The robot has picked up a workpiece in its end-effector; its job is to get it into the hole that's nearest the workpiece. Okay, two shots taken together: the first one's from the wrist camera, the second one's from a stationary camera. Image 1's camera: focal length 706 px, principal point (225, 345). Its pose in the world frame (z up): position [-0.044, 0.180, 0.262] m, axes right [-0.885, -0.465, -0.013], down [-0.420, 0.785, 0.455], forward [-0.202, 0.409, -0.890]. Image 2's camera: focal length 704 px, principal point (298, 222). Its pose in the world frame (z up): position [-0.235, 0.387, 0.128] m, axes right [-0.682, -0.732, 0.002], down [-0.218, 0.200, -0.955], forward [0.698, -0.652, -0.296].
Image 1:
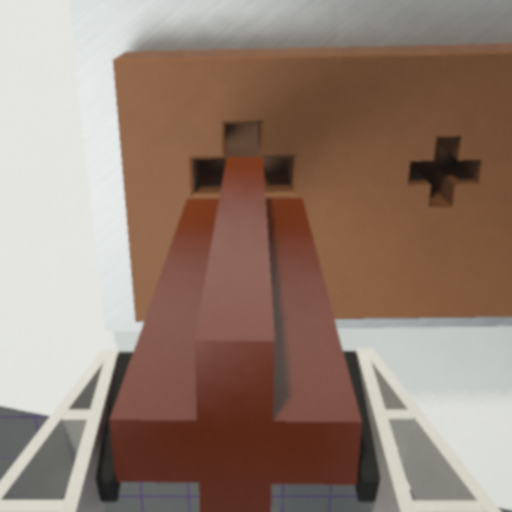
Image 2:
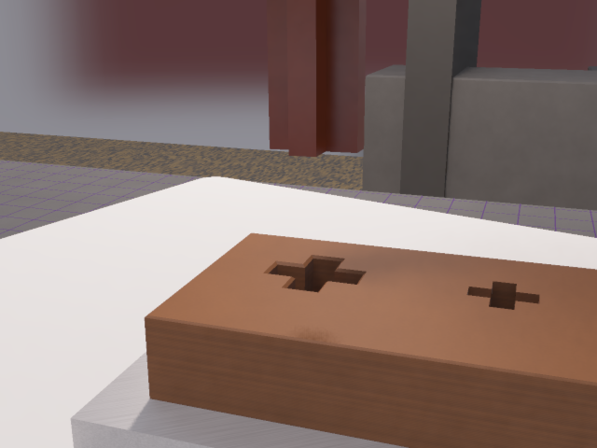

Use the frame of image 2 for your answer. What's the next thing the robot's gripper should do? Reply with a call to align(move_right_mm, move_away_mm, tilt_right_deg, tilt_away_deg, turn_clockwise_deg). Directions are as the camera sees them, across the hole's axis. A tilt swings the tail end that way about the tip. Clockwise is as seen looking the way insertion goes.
align(-0.1, -0.4, 1, -2, -1)

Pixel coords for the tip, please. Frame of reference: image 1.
(244, 215)

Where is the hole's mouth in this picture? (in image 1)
(243, 176)

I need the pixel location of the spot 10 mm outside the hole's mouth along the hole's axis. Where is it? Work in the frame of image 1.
(243, 184)

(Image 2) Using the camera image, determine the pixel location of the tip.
(316, 148)

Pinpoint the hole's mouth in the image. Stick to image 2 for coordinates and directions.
(315, 272)

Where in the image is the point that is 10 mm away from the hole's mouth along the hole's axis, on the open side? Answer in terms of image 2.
(315, 245)

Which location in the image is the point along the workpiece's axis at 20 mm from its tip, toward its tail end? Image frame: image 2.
(316, 87)

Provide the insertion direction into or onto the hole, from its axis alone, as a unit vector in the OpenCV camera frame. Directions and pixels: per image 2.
[0.00, 0.96, 0.30]

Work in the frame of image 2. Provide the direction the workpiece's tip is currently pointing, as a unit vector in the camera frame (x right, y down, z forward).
[0.01, 0.97, 0.26]

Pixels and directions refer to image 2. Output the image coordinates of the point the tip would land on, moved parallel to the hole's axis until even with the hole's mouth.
(315, 271)

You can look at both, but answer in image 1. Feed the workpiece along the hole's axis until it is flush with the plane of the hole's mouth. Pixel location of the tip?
(243, 175)
